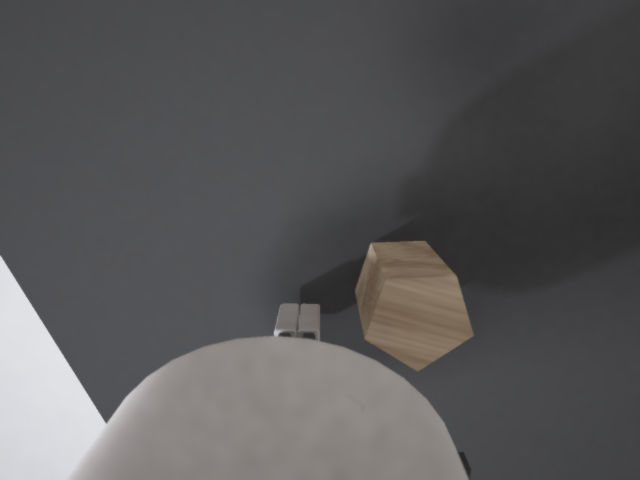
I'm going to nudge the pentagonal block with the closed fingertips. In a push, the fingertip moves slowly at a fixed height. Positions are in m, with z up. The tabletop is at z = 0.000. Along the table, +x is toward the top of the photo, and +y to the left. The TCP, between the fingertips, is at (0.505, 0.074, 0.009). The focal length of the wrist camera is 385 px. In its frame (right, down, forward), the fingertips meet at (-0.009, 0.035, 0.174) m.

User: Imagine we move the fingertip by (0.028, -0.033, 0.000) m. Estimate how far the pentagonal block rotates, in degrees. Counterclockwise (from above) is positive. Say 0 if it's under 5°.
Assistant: -27
